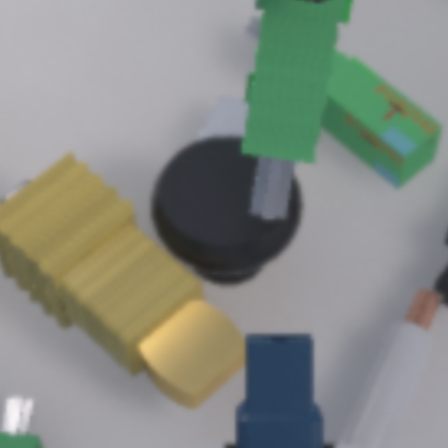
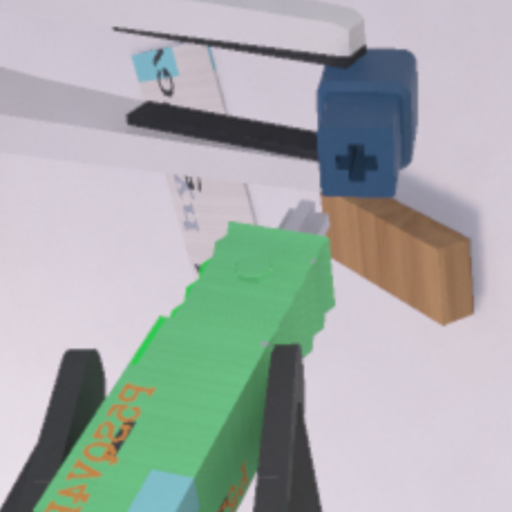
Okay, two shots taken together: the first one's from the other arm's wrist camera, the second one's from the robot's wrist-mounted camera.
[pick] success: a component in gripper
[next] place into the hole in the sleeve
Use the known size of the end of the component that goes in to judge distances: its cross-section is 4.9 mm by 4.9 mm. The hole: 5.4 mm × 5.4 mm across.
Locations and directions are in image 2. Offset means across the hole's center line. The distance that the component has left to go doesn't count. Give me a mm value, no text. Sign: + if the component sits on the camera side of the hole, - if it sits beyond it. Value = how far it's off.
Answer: 1
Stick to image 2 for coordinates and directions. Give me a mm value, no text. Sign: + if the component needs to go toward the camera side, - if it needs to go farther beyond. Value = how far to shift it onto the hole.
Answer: -1
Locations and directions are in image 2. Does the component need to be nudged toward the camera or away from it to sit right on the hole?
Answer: Away from it
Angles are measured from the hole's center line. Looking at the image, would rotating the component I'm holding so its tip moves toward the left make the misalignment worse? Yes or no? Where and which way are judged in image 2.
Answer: No
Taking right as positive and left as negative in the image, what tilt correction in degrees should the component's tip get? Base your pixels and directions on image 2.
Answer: -10°
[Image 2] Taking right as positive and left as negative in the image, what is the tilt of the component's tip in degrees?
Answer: 10°
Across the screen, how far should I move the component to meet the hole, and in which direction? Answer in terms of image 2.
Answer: 4 mm to the right
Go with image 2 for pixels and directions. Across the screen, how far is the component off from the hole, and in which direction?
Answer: 4 mm to the left
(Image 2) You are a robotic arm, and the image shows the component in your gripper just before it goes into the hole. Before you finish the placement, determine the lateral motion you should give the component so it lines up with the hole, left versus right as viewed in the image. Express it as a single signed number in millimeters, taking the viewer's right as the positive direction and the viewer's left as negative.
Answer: +4 mm
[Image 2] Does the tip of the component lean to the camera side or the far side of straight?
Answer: It leans to the camera side, by 12°.
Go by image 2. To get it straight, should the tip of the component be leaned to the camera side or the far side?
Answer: Lean it 12° to the far side.
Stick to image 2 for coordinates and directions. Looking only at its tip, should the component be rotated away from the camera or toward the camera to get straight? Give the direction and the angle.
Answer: Away from the camera, 12°
